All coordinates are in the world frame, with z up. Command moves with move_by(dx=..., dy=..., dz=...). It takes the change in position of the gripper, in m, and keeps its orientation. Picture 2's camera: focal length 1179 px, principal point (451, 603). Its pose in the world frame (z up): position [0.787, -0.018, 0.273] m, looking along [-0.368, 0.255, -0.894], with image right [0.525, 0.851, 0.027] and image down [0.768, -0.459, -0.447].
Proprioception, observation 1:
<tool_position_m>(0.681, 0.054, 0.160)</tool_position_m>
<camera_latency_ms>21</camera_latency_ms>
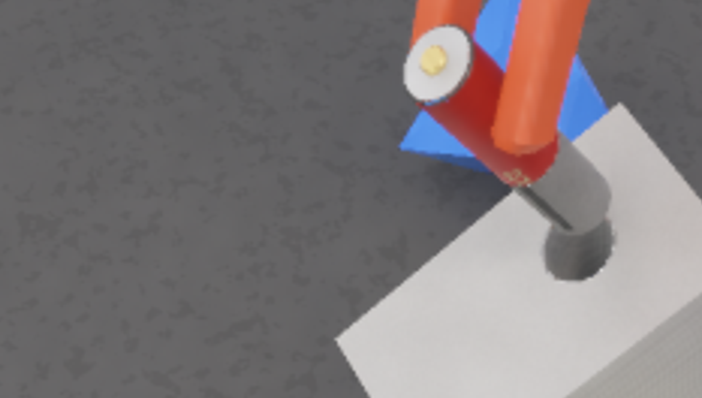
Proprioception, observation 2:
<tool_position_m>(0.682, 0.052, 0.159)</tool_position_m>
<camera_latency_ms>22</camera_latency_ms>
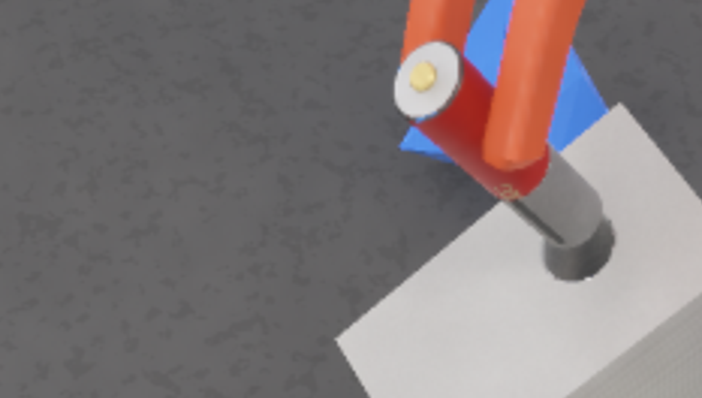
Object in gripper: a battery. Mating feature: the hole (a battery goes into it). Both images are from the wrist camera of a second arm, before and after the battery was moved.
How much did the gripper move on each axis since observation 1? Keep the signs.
(0.001, -0.002, -0.001)
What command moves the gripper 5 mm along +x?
move_by(dx=0.005, dy=0.000, dz=0.000)
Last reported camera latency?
22 ms
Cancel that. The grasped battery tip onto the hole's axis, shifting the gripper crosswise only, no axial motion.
move_by(dx=0.001, dy=-0.002, dz=-0.001)
